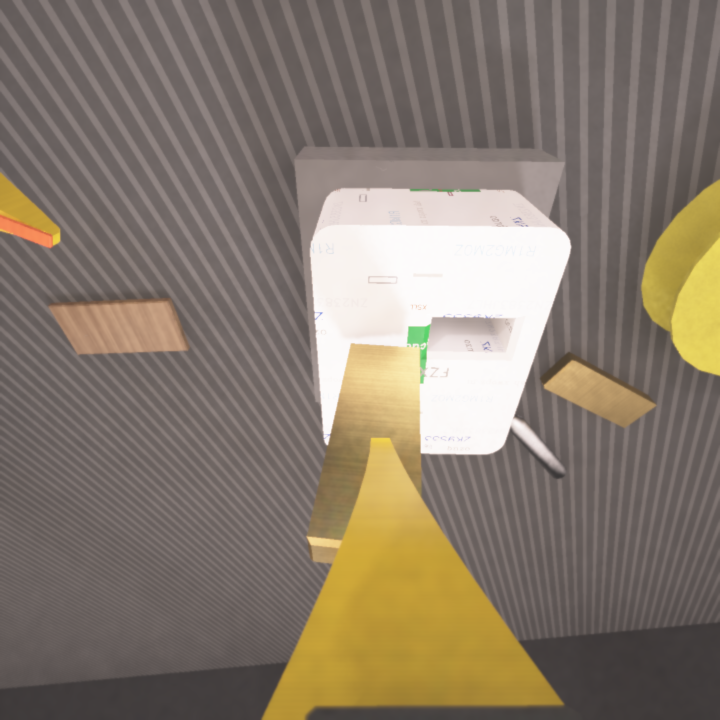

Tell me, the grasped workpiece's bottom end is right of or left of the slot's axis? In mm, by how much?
28.3 mm left
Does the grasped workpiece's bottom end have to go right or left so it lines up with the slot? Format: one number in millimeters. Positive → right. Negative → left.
28.3
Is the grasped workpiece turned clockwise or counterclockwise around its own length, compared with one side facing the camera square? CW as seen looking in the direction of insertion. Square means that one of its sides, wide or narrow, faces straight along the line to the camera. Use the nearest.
counterclockwise
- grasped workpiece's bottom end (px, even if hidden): [384, 354]
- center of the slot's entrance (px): [471, 338]
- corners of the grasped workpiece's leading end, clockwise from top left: [354, 343], [416, 348], [414, 364], [354, 360]
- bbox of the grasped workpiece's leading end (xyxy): [354, 343, 416, 364]
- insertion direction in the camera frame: [0.02, -0.61, 0.79]
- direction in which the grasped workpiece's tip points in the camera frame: [0.11, -0.61, 0.79]
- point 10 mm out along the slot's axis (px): [477, 356]
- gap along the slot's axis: 5.3 mm
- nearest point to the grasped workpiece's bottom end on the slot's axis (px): [474, 347]
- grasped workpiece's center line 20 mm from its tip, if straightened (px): [386, 396]
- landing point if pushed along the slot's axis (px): [383, 344]
